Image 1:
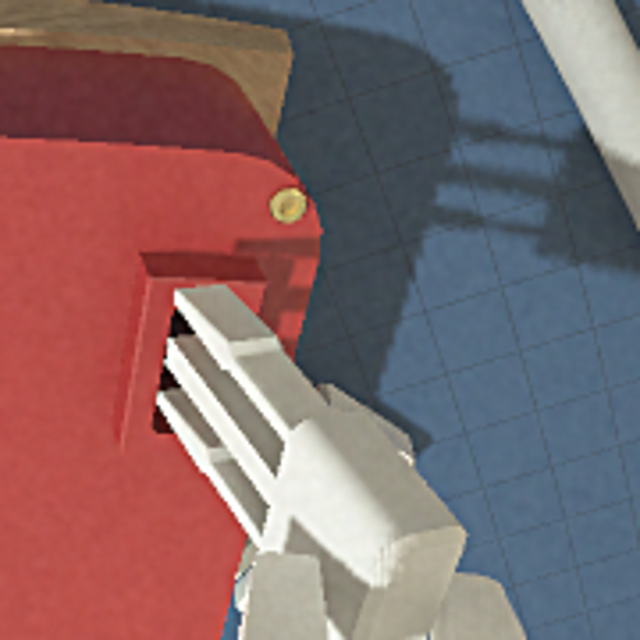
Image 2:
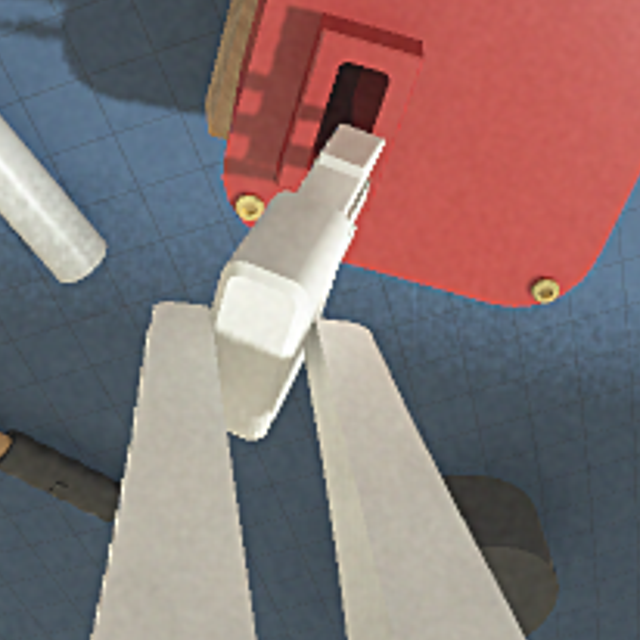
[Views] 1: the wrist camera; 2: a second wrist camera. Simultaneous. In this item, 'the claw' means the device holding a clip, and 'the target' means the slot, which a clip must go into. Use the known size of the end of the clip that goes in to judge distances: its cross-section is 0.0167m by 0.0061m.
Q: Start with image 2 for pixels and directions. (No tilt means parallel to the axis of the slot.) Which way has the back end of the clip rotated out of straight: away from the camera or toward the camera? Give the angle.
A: Toward the camera, 6°
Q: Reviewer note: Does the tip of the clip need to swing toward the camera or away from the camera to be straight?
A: The tip needs to swing 6° toward the camera.
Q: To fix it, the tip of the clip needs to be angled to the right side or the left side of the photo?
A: It needs to be angled to the left side.
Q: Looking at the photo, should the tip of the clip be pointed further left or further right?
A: It should be pointed further left.
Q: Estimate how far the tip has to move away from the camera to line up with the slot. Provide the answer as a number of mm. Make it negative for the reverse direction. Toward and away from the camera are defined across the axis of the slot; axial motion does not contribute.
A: -6.3
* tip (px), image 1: (190, 344)
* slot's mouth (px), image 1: (190, 372)
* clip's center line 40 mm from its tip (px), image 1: (379, 593)
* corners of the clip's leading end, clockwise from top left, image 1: (175, 289), (226, 283), (205, 396), (156, 403)
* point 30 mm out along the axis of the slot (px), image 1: (248, 544)
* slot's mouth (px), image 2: (347, 124)
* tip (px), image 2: (347, 180)
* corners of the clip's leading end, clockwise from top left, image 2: (340, 122), (384, 139), (353, 235), (311, 219)
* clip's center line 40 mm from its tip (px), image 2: (255, 338)
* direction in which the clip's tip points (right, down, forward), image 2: [0.42, -0.55, 0.72]
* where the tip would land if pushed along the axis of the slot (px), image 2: (347, 166)
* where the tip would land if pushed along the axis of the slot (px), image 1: (184, 327)
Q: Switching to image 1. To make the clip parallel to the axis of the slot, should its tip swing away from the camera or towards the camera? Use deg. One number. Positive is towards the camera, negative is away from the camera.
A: -7
